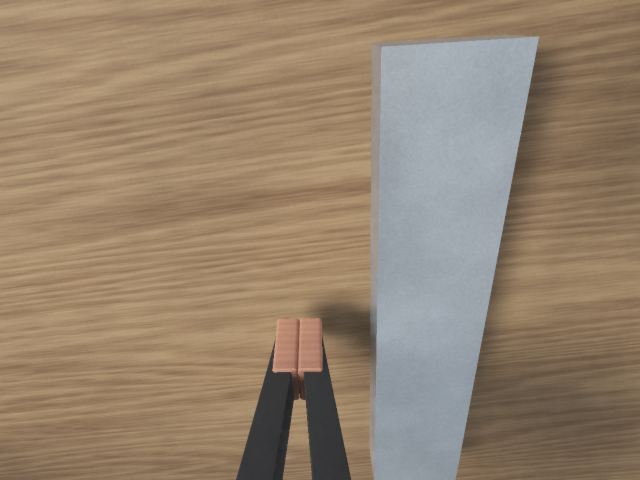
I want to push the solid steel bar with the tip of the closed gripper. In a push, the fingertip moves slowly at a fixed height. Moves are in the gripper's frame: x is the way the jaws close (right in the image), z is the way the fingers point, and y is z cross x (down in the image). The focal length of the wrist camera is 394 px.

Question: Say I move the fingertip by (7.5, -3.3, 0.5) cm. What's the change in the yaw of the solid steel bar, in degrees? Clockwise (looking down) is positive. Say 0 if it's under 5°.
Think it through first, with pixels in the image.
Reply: The push goes from (300, 333) to (511, 257).
In the image, it goes mostly right.
The center of mass is at (423, 316). Projected to the push's height, it's at (427, 325).
The push's line passes above the center of mass.
Pushing right, above the center of mass, turns it clockwise.
Answer: 23

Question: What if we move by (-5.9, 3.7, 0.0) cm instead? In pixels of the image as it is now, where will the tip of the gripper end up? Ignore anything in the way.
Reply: (172, 390)

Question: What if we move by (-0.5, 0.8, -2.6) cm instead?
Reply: (285, 408)

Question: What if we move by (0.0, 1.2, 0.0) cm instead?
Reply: (301, 353)
